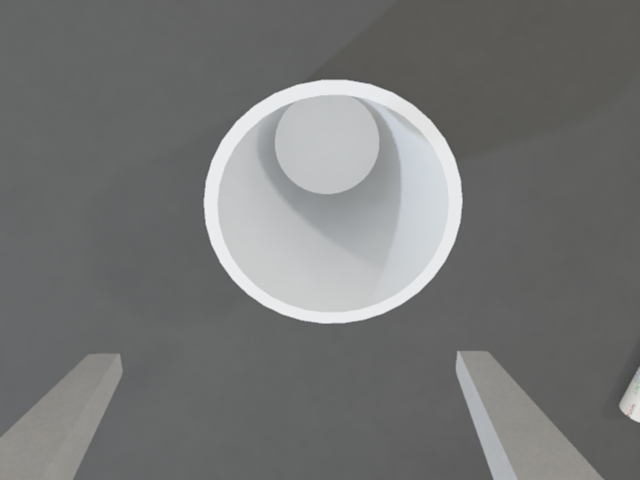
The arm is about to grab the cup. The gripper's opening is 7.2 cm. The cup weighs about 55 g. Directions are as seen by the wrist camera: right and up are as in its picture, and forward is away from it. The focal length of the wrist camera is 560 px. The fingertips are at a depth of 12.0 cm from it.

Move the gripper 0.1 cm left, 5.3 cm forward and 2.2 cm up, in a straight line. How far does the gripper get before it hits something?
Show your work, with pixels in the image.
Path of the gripper's tip: (289, 361) to (296, 251)
Height above the table: 12.9 cm to 7.2 cm
After 4.6 cm, a finger hits the cup at (436, 269).
Answer: About 4.6 cm

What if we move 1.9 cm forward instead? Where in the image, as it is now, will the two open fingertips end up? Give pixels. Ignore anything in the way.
(148, 345) and (437, 343)

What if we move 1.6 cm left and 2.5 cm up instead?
(47, 246) and (383, 244)

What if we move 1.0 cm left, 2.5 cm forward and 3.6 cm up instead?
(118, 200) and (395, 199)

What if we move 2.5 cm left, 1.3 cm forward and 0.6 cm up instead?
(33, 323) and (337, 321)

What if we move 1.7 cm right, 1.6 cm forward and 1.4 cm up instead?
(214, 288) and (510, 287)

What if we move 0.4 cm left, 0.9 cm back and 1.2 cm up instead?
(84, 314) and (447, 311)

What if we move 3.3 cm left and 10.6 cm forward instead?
(131, 305) and (310, 303)
